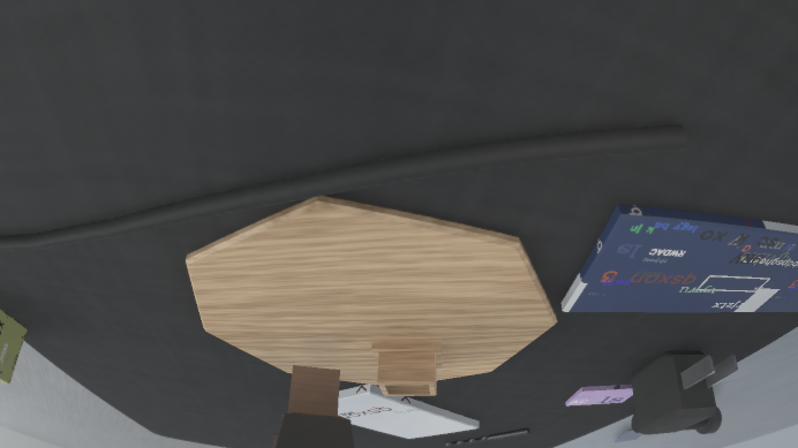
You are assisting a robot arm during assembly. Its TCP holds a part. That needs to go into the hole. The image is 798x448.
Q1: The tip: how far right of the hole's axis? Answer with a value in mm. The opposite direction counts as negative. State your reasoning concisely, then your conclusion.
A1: Tip at [315, 374], hole at [407, 390]
Gap along the axis ≈ 1.7 mm
Pushed straight in, it lands at [316, 368]
Its miss has a component of 92.8 px left
Scale that way ≈ 3.38 px/mm
Offset = 92.8 / 3.38 = 27.5 mm
So: -27.5
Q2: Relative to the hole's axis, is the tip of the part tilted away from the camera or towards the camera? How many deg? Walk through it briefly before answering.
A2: Tip at [315, 374]
10 mm back along its center line: [313, 407]
If it were straight, that would be at [312, 408]
The difference has a component of 1.0 px towards the camera
At about 0.97 px/mm, that's 1.0 / 0.97 = 1.0 mm
Its back end leans asin(1.0 / 10) = 6° that way, so its tip points away from the camera
So: Away, 6 degrees
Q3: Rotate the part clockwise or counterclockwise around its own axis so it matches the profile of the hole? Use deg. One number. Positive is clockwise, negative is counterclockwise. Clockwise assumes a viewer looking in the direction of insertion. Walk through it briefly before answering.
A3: Across its tip, its midline runs from [292, 372] to [338, 376]
Matched to the hole, that would run from [294, 375] to [338, 373]
So it's rolled about 19° clockwise
So: -19
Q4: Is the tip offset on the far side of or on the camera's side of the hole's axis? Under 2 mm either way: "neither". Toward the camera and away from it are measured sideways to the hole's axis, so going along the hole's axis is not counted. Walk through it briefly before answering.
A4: Tip at [315, 374], hole at [407, 390]
Gap along the axis ≈ 1.7 mm
Pushed straight in, it lands at [316, 368]
Its miss has a component of 14.7 px towards the camera
Scale that way ≈ 1.05 px/mm
Offset = 14.7 / 1.05 = 14.0 mm
So: Camera's side
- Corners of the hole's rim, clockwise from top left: [384, 385], [428, 384], [430, 394], [388, 394]
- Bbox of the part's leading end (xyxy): [292, 365, 340, 383]
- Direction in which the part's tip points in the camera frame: [0.00, -0.81, 0.58]
